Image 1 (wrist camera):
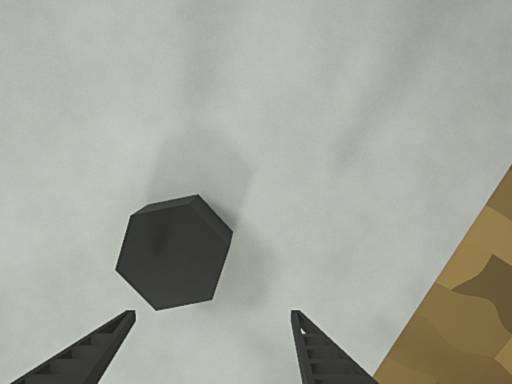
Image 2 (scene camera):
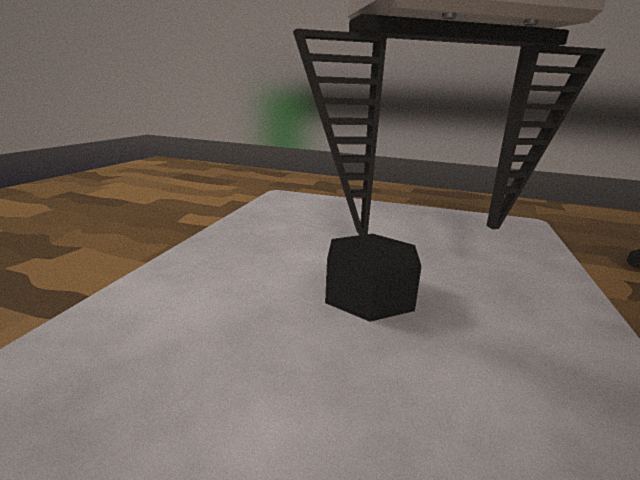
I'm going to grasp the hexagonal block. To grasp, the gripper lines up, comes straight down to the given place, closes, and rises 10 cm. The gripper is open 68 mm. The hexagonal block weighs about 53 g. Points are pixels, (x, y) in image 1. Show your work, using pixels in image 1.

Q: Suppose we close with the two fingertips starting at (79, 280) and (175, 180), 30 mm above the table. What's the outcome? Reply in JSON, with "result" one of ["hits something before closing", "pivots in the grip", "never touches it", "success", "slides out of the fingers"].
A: Way in: clear.
Between the pads: nothing. They close 2 mm short of it.
Answer: {"result": "never touches it"}
